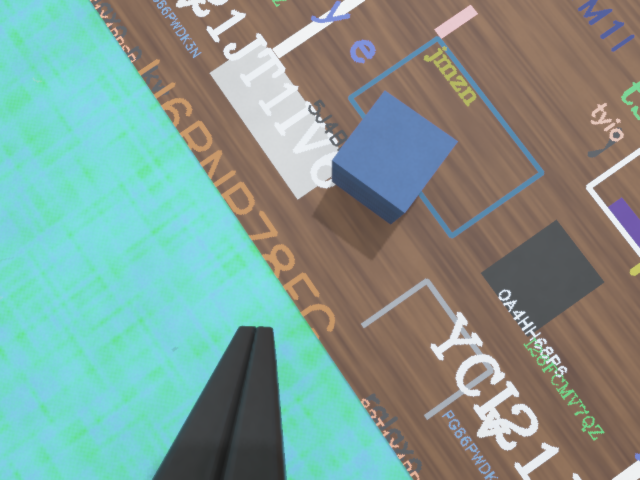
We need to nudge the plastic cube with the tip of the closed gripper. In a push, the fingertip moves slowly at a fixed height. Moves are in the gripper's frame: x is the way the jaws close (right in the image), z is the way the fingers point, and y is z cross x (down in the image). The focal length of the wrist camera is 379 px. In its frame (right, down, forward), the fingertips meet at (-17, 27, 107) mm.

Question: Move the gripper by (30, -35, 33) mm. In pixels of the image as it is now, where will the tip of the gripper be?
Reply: (366, 171)

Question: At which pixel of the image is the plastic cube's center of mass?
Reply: (387, 163)

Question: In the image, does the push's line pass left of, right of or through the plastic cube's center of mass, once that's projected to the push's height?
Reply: Left of it

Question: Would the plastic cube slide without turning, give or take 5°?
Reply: No.

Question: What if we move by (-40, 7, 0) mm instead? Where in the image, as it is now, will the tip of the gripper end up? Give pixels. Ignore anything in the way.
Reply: (125, 346)
